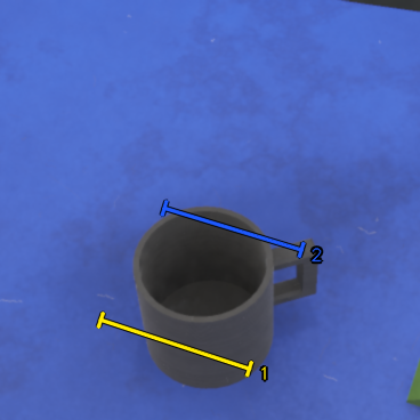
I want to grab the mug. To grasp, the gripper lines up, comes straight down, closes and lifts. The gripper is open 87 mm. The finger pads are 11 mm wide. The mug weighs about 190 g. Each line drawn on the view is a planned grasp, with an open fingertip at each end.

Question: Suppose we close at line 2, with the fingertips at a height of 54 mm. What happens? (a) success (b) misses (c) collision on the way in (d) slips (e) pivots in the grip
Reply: c
